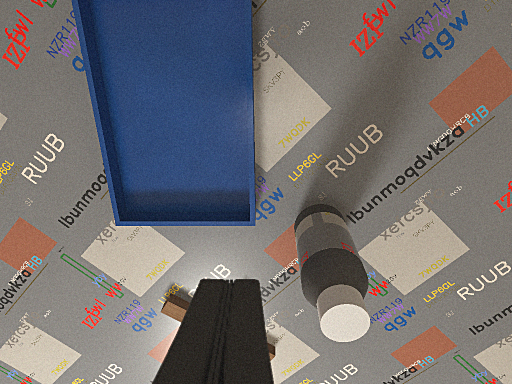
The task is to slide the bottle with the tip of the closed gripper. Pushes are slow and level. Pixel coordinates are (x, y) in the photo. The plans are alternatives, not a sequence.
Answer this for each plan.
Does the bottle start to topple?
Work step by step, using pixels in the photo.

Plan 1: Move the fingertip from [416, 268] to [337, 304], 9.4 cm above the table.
Center of mass: [328, 259]
The push is 9.4 cm up, and the edge of the base is 2.2 cm past the center of mass.
Tipping takes table friction over about 0.2, and most tables have more.
Answer: Yes.

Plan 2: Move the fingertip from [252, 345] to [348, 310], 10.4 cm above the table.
Center of mass: [328, 259]
The push is 10.4 cm up, and the edge of the base is 2.2 cm past the center of mass.
Tipping takes table friction over about 0.2, and most tables have more.
Answer: Yes.
